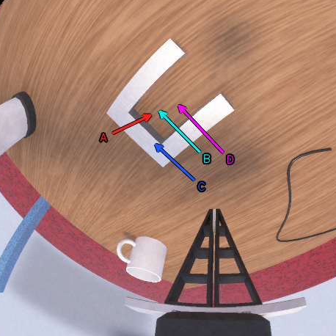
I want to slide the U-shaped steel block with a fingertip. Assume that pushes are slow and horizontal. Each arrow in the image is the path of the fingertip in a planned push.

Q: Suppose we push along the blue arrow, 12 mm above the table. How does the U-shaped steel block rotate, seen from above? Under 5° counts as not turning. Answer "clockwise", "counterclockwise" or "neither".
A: clockwise
